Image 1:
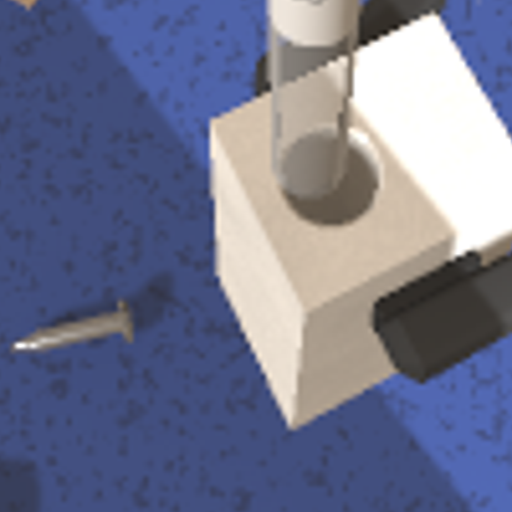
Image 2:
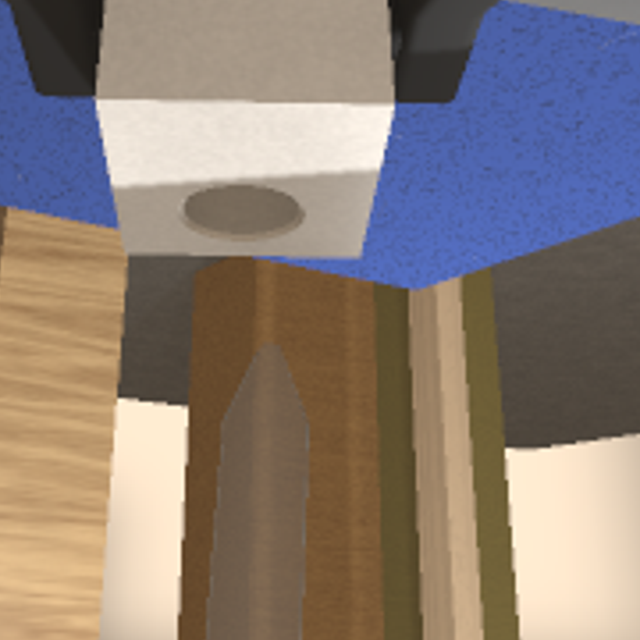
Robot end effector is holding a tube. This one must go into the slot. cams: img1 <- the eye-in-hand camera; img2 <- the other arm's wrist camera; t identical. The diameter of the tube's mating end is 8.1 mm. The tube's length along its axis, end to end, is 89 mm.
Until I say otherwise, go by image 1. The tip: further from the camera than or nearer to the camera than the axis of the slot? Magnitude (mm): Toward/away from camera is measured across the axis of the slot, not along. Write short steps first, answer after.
Image 1: tip at [307, 185], slot at [330, 174]
Image 2: tip at [270, 347], slot at [241, 214]
Let g be the gap along the axis, d the offset away from image 1's camera, and s the offset to the right in image 1
s ≈ -2.5 mm
In image 1 it looks -1.5 mm out along the axis: 0.31 g + 0.95 d + 0.02 s = -1.5
In image 2 it looks 12.7 mm out along the axis: 0.9 g - 0.24 d - 0.36 s = 12.7
Solving: g = 11.7 mm, d = -5.3 mm
=> 5.3 mm nearer
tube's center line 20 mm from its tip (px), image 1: [310, 113]
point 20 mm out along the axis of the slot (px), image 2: [237, 418]
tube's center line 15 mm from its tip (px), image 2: [261, 510]
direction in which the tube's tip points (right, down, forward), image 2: [0.07, -0.81, 0.58]
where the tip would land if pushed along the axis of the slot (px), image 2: [270, 236]
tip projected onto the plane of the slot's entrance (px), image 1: [304, 217]
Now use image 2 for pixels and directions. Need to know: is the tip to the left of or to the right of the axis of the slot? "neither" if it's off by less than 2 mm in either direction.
right
